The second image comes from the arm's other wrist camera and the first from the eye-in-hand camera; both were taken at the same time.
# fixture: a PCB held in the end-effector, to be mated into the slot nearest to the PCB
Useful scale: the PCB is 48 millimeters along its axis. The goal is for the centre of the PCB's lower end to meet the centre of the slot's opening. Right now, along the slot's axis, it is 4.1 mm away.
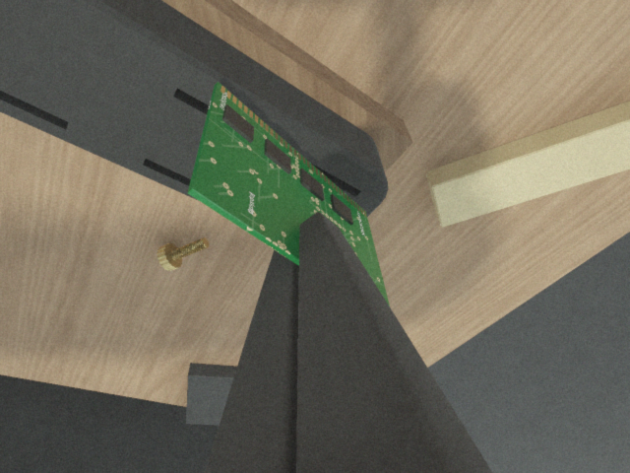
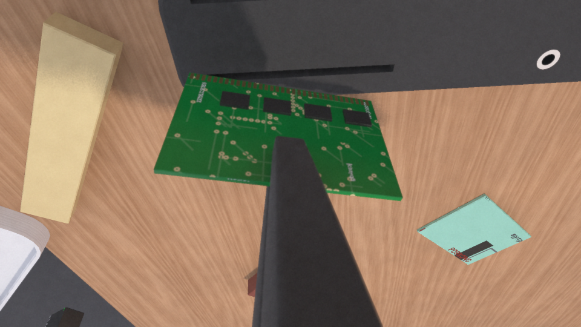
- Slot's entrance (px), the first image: (277, 148)
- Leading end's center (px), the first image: (301, 157)
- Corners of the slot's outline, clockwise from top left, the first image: (177, 87), (361, 191), (355, 197), (173, 96)
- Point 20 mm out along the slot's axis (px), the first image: (276, 185)
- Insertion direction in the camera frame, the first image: [-0.05, -0.70, 0.71]
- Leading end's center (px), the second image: (283, 88)
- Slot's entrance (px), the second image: (301, 73)
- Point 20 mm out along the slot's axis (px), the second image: (305, 104)
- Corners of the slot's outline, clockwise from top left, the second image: (206, 74), (394, 64), (393, 71), (208, 81)
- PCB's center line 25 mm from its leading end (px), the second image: (283, 131)
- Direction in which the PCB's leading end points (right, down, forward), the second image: [-0.02, -0.70, 0.72]
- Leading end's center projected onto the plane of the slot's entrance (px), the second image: (283, 82)
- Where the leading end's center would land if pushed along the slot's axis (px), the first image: (300, 150)
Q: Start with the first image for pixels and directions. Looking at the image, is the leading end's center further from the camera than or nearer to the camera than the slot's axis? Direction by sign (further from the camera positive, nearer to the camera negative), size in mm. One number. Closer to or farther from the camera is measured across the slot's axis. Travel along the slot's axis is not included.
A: 0.6
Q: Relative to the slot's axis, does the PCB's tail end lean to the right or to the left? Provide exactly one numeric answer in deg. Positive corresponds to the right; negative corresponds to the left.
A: 1
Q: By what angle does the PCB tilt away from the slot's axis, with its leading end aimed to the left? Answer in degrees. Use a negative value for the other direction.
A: 1
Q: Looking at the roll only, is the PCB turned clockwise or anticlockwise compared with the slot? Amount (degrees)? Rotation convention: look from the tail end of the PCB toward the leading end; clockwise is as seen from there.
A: Clockwise, 13°
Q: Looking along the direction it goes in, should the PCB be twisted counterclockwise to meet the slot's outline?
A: Yes.
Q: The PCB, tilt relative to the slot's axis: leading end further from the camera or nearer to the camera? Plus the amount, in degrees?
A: Nearer, 1°
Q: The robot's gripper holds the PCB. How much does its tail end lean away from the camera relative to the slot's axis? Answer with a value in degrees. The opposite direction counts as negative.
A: 1
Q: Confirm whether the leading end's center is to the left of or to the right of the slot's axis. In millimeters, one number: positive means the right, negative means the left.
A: 7.7
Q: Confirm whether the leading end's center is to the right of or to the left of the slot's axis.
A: Right
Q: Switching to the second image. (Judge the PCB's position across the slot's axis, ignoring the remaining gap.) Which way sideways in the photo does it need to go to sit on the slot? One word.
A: right
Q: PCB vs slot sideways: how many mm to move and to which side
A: 7.0 mm, right
